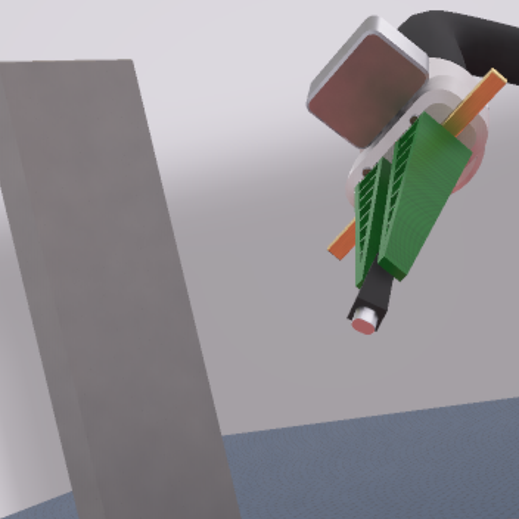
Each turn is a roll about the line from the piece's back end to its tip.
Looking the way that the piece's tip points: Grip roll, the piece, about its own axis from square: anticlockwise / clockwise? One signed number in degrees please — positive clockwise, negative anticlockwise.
16
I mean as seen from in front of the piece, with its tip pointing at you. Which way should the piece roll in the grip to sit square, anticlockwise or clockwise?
Clockwise
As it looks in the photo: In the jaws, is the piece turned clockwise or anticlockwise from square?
Anticlockwise
